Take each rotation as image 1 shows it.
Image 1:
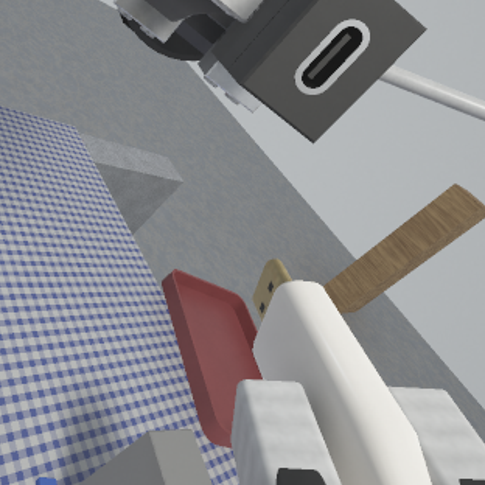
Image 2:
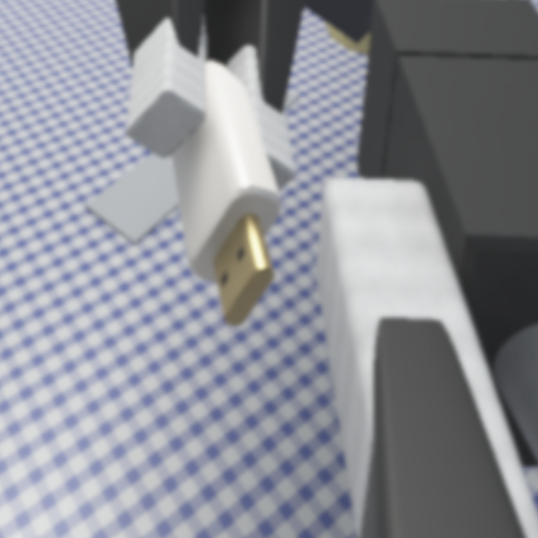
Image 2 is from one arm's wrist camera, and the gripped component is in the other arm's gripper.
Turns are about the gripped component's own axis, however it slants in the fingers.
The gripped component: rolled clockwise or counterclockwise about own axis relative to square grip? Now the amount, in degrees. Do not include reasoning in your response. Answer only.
10° clockwise
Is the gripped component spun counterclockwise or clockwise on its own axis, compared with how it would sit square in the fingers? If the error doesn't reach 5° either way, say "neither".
clockwise
